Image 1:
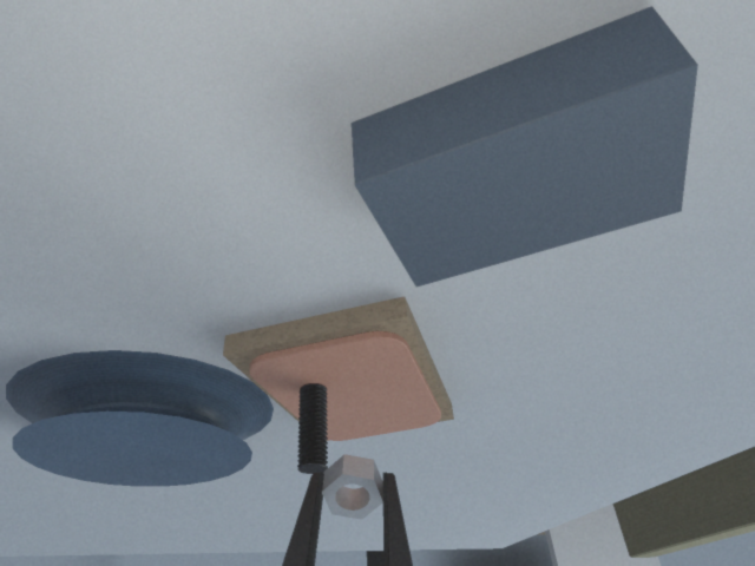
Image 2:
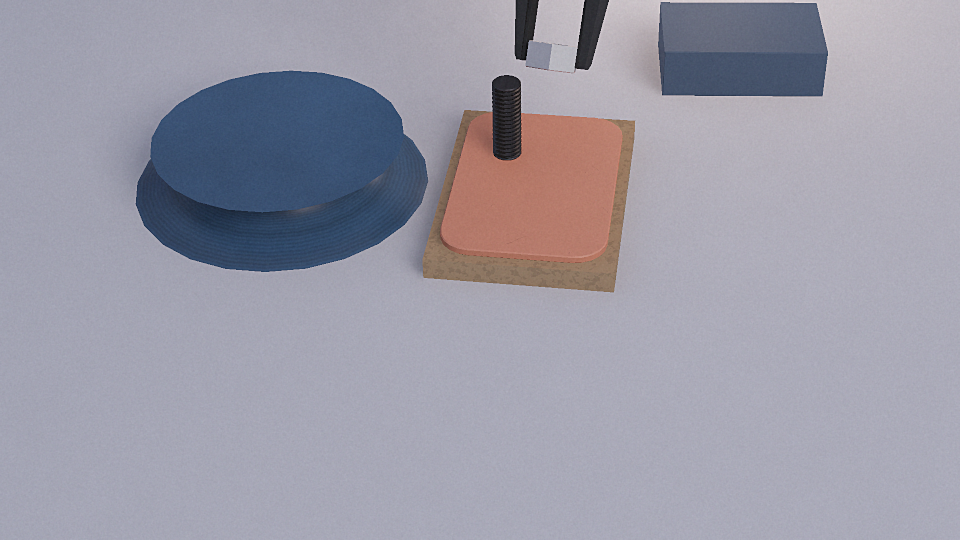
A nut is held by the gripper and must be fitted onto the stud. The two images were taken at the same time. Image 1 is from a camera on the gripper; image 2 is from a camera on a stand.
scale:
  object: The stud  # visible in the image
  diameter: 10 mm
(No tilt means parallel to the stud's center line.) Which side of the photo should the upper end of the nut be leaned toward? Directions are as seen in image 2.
The left.
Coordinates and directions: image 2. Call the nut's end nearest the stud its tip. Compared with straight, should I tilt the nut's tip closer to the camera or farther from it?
Farther from the camera.
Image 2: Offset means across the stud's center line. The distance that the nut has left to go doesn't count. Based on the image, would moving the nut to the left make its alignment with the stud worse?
No
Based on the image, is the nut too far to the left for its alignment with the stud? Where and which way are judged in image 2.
No
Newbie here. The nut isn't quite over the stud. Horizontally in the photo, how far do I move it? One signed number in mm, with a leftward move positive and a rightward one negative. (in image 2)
+14 mm
